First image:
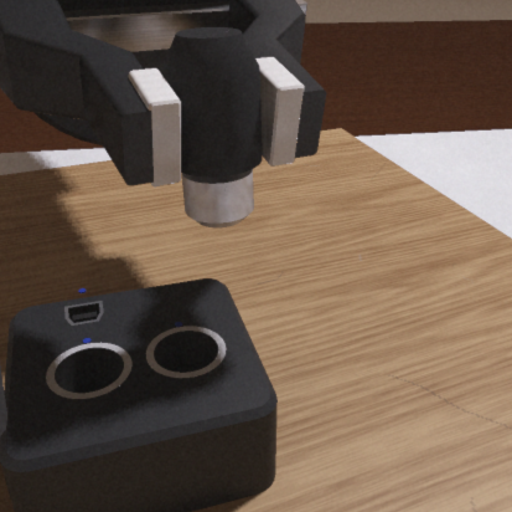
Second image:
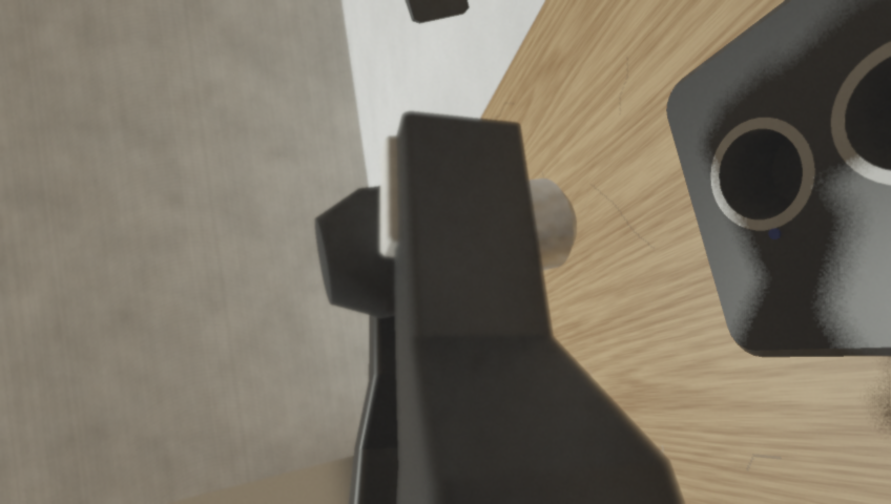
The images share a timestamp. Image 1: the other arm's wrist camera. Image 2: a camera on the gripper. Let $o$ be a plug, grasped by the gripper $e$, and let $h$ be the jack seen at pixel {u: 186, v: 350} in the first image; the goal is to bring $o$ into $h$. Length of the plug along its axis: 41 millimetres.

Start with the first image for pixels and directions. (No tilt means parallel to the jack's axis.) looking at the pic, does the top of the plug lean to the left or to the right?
left
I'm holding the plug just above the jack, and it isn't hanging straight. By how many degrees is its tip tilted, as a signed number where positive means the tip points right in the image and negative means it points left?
2°
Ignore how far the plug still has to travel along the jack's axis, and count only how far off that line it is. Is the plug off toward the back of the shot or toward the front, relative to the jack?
Toward the back
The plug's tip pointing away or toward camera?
toward
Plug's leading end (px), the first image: [220, 217]
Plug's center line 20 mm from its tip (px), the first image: [214, 133]
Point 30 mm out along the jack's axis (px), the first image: [179, 247]
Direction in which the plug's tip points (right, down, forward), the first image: [0.02, 0.89, 0.46]
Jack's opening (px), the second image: [757, 175]
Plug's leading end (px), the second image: [558, 221]
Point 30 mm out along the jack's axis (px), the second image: [616, 190]
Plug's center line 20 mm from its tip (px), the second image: [453, 239]
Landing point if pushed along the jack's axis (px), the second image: [715, 201]
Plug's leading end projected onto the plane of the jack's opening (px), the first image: [223, 339]
